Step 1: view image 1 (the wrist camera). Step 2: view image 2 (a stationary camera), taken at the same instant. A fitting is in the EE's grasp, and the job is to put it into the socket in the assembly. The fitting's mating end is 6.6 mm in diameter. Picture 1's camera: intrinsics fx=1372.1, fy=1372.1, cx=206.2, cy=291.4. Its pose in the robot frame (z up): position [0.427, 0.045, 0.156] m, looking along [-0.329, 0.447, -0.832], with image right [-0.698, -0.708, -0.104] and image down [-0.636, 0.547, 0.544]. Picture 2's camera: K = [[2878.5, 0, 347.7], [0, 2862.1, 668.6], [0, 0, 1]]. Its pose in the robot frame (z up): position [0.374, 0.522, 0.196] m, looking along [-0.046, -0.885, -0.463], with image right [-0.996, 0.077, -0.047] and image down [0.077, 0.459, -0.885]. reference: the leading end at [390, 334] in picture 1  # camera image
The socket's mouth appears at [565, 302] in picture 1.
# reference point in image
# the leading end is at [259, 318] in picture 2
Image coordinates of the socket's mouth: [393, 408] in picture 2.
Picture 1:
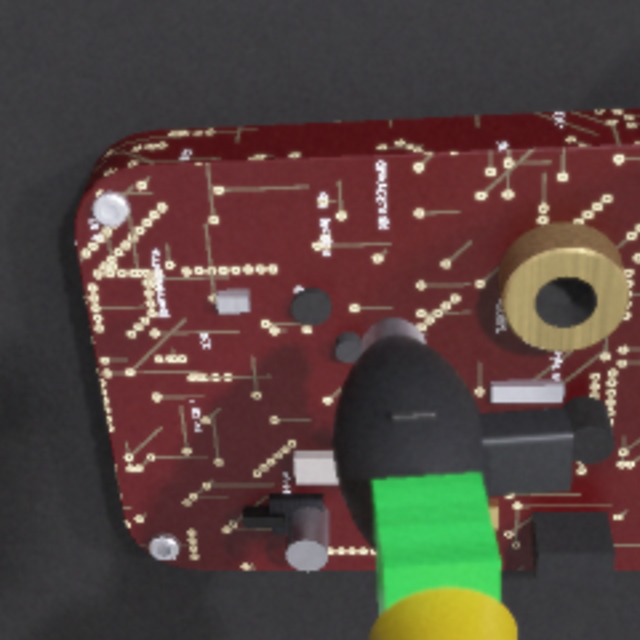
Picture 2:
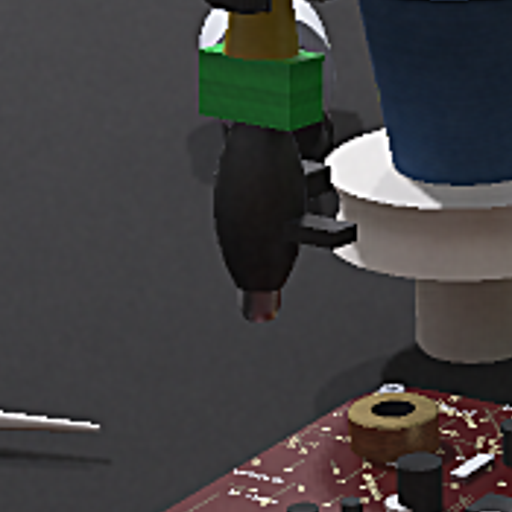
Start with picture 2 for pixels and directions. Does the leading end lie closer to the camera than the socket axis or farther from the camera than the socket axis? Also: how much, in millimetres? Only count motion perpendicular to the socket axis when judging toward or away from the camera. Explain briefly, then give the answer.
Picture 2: leading end at [259, 318], socket at [393, 408]
Picture 1: leading end at [390, 334], socket at [565, 302]
Let g be the gap along the axis, d the offset away from picture 2's camera, and s the offset to the right in picture 2
s ≈ -20.5 mm
In picture 2 it looks 15.1 mm out along the axis: 0.92 g + 0.38 d + 0.01 s = 15.1
In picture 1 it looks -18.0 mm across the axis (right is positive): 0.91 d + 0.41 s = -18.0
Solving: g = 21.0 mm, d = -10.5 mm
So: 10.5 mm closer
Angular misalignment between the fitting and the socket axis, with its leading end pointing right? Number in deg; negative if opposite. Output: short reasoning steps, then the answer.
Leading end at [259, 318]
30 mm back along its center line: [260, 128]
If it were straight, that would be at [247, 132]
The difference has a component of 13.5 px right
At about 6.6 px/mm, that's 13.5 / 6.6 = 2.0 mm
Its rear end leans asin(2.0 / 30) = 4° that way, so its leading end points left
So: -4
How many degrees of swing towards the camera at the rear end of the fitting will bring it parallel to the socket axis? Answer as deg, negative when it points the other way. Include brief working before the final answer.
Leading end at [259, 318]
30 mm back along its center line: [260, 128]
If it were straight, that would be at [247, 132]
The difference has a component of 3.6 px farther from the camera
At about 1.94 px/mm, that's 3.6 / 1.94 = 1.9 mm
Its rear end leans asin(1.9 / 30) = 4° that way, so its leading end points closer to the camera
So: 4
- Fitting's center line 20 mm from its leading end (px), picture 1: [412, 460]
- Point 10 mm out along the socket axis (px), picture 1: [575, 351]
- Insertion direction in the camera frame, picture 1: [0.10, -0.54, 0.83]
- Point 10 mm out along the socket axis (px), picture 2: [390, 351]
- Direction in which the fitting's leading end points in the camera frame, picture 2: [-0.02, 0.91, 0.41]
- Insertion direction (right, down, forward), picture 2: [0.05, 0.89, 0.46]
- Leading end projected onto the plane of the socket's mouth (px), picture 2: [267, 440]
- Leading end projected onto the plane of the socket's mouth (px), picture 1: [389, 232]
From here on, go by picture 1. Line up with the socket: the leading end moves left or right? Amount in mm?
19.4 mm right
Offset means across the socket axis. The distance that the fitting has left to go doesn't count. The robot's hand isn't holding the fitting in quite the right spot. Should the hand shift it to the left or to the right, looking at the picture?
It should shift it to the right.
